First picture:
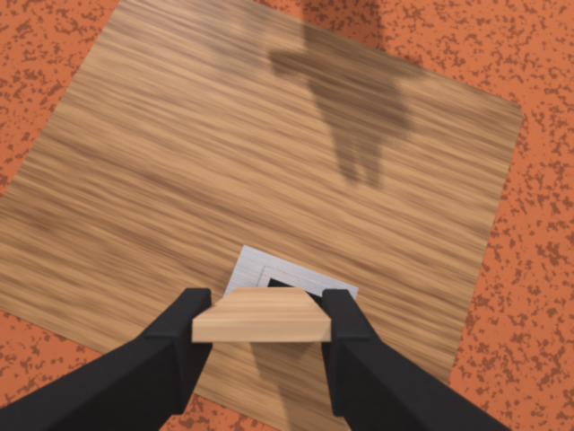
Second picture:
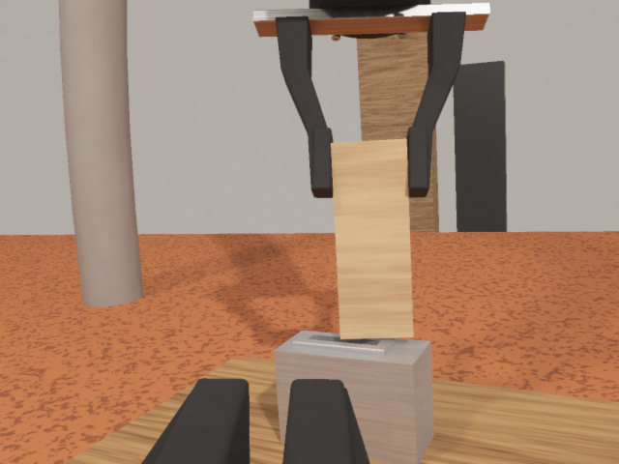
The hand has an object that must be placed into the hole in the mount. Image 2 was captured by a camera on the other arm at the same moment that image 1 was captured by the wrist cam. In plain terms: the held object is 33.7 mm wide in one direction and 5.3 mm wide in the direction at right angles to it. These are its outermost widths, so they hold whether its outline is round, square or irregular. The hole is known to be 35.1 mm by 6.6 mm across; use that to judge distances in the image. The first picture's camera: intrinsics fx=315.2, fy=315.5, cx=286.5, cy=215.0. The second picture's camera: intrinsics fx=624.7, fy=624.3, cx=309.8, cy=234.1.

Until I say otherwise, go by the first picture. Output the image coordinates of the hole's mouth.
(299, 295)
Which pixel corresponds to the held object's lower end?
(269, 292)
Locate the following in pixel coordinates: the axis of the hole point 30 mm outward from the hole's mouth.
(304, 300)
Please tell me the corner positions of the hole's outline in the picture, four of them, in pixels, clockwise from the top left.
(270, 277), (332, 300), (328, 313), (266, 289)
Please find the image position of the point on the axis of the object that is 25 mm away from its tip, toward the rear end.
(268, 298)
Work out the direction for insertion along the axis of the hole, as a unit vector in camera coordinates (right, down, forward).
[-0.04, 0.18, 0.98]
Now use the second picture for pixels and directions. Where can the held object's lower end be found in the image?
(376, 336)
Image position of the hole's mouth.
(343, 339)
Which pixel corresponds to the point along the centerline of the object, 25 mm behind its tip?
(374, 284)
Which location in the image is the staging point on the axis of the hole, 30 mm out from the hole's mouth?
(339, 278)
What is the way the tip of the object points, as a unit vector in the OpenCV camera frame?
[0.05, 0.99, 0.12]
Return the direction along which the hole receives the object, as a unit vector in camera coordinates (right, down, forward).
[0.06, 0.98, 0.16]
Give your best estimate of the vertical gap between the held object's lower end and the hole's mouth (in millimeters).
1.5
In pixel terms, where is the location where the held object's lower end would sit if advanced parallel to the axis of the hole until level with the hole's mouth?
(376, 339)
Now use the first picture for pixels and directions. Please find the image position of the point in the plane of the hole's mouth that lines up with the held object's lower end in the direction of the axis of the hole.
(269, 292)
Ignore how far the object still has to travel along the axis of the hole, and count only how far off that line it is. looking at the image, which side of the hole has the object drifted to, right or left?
left
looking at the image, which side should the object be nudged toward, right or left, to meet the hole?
right
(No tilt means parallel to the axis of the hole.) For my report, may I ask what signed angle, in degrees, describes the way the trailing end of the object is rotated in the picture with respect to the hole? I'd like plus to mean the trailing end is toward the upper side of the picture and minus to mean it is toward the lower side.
-2°
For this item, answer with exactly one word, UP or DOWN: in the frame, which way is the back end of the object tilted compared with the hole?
DOWN
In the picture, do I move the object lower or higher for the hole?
Move it lower in the picture.
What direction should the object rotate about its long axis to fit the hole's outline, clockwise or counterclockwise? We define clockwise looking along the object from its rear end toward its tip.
clockwise
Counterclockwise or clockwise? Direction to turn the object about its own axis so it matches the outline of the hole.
clockwise
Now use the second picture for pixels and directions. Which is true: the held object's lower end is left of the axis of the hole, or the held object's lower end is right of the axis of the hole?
right
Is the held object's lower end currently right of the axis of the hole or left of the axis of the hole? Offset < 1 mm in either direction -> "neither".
right
